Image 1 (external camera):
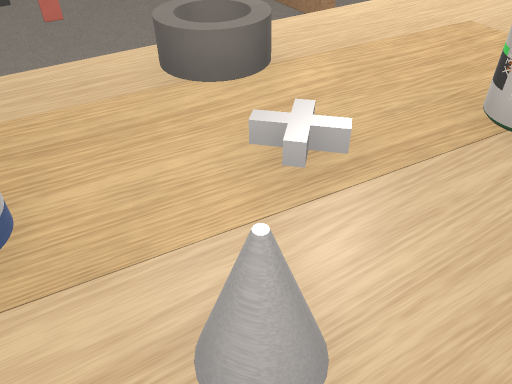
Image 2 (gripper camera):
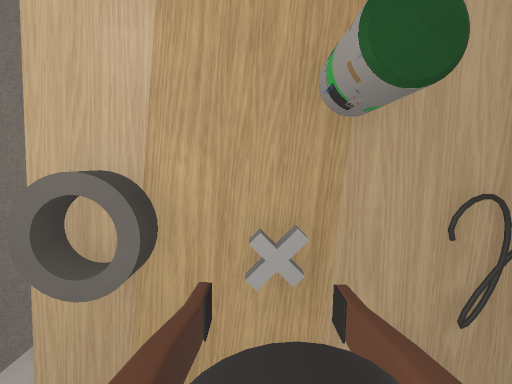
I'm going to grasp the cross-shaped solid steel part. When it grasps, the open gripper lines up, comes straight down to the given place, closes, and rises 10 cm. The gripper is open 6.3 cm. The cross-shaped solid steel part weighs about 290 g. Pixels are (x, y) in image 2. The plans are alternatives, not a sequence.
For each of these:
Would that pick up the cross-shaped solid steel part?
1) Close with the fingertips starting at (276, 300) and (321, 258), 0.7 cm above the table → Yes.
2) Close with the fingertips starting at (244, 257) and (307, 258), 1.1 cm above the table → Yes.
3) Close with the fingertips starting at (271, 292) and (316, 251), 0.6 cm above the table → Yes.
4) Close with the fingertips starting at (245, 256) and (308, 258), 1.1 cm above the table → Yes.
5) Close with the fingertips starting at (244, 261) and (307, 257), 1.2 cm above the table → Yes.
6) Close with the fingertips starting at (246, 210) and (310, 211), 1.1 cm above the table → No.
